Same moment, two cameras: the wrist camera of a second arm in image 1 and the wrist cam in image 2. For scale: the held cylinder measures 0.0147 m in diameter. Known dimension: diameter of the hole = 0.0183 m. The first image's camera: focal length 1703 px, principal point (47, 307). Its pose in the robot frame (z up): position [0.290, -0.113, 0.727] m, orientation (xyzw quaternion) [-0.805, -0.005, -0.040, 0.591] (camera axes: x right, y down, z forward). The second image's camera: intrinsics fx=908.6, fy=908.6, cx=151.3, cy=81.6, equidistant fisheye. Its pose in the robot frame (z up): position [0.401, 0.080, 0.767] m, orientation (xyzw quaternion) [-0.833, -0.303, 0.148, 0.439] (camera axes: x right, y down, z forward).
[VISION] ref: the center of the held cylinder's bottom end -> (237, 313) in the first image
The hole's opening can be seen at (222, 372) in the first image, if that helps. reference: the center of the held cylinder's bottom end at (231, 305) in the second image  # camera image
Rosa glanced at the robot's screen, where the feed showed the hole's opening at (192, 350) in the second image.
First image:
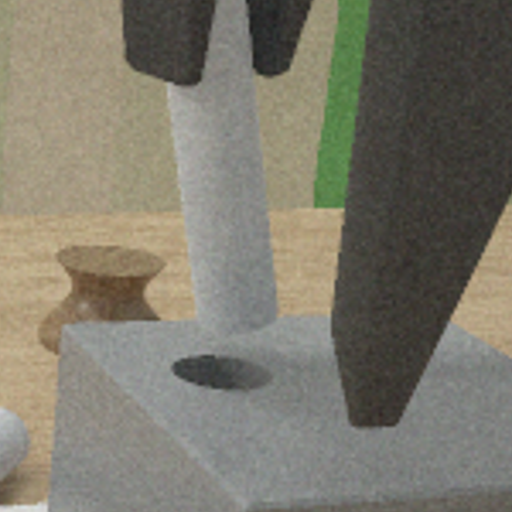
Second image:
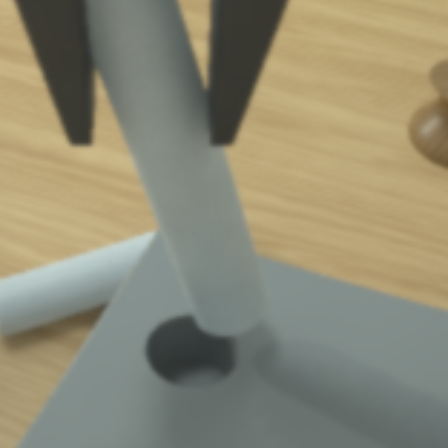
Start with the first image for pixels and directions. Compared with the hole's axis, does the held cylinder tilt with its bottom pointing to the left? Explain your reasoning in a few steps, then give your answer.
Bottom at (237, 313)
30 mm back along its center line: (220, 163)
If it were straight, that would be at (255, 151)
The difference has a component of 33.6 px to the left
At about 5.77 px/mm, that's 33.6 / 5.77 = 5.8 mm
Its top leans asin(5.8 / 30) = 11° that way, so its bottom points to the right
Answer: No
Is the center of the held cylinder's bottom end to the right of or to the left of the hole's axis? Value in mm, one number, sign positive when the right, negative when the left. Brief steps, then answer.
Bottom at (237, 313), hole at (222, 372)
Gap along the axis ≈ 8.7 mm
Pushed straight in, it lands at (232, 359)
Its miss has a component of 8.9 px to the right
Scale that way ≈ 5.58 px/mm
Offset = 8.9 / 5.58 = 1.6 mm
Answer: 1.6
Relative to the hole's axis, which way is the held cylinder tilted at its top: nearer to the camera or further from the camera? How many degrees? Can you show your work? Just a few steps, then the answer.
If it were straight, the held cylinder would be seen about 73° from end-on
It's seen about 60° from end-on
Its top leans 73 - 60 = 13° nearer to the camera, so its bottom points further from the camera
Answer: Nearer, 13°
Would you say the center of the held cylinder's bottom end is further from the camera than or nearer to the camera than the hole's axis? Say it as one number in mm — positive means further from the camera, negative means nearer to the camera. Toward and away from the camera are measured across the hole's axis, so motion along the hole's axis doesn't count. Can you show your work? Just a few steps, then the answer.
The first image: bottom at (237, 313), hole at (222, 372)
The second image: bottom at (231, 305), hole at (192, 350)
Let g be the gap along the axis, d the offset away from the first image's camera, and s the offset to the right in the first image
s ≈ 1.6 mm
In the first image it looks 10.9 mm out along the axis: 0.95 g + 0.32 d = 10.9
In the second image it looks 6.7 mm across the axis (right is positive): 0.7 d + 0.72 s = 6.7
Solving: g = 8.8 mm, d = 7.9 mm
Answer: 7.9
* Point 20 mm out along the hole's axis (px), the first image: (233, 264)
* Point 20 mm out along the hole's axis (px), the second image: (198, 280)
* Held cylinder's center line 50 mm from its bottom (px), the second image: (159, 100)
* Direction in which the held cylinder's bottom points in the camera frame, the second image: [0.28, 0.79, 0.55]
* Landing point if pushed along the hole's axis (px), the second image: (228, 334)
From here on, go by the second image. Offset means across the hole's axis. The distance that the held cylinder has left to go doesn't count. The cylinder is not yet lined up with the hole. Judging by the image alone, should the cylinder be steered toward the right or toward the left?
Toward the left
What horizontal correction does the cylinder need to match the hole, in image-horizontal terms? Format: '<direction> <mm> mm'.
left 6.6 mm
